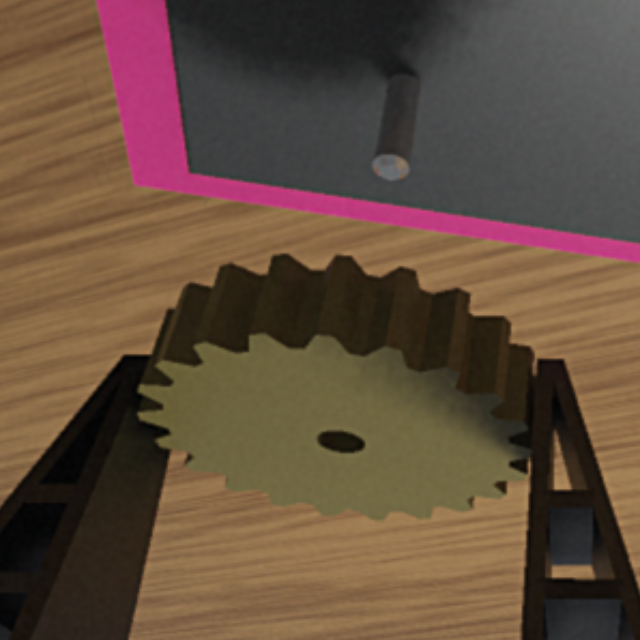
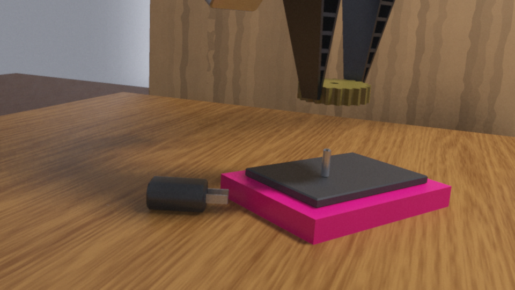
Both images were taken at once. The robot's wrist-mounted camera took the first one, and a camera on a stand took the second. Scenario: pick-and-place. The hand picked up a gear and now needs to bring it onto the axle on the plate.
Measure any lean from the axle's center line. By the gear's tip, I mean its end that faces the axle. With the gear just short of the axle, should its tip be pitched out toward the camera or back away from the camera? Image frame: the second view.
Out toward the camera
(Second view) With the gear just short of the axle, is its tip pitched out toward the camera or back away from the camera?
Back away from the camera
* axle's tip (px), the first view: (389,172)
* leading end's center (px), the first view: (356,368)
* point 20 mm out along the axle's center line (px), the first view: (372,269)
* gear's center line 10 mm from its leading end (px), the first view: (343,431)
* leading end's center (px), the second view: (332,99)
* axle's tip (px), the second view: (327,148)
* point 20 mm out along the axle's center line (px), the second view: (329,122)
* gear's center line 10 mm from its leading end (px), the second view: (334,85)
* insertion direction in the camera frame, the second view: [-0.06, 0.97, 0.23]
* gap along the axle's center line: 0.0370 m
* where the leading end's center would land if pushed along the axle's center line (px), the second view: (328,149)
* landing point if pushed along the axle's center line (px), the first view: (390,176)
